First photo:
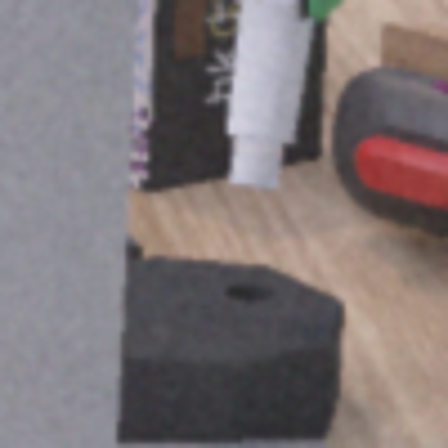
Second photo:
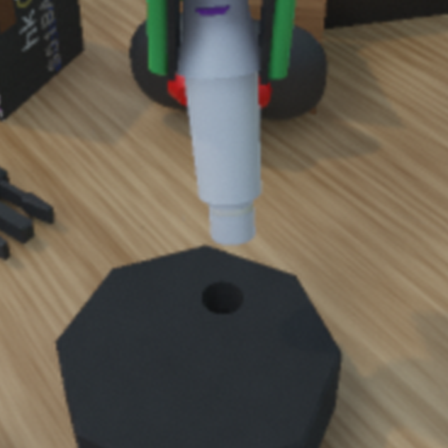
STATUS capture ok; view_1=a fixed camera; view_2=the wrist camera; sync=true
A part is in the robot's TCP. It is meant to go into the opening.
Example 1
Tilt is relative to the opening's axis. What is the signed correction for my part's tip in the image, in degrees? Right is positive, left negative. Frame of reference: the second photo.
-5°
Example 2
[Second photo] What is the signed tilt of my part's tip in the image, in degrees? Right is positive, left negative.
5°
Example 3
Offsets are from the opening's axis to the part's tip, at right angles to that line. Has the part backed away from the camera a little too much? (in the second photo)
No
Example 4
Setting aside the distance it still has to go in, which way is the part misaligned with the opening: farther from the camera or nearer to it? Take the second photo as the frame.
Nearer
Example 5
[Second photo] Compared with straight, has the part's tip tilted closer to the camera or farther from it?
Closer to the camera.
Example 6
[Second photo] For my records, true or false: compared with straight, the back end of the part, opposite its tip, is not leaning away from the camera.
False
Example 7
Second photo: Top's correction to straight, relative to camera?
21° toward the camera.
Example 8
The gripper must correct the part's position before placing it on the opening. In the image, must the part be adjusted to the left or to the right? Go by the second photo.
To the left
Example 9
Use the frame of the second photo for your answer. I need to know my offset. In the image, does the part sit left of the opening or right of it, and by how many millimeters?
Right of it, 2.0 mm
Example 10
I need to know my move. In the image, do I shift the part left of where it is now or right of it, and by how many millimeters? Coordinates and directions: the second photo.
Left of it, 2.0 mm
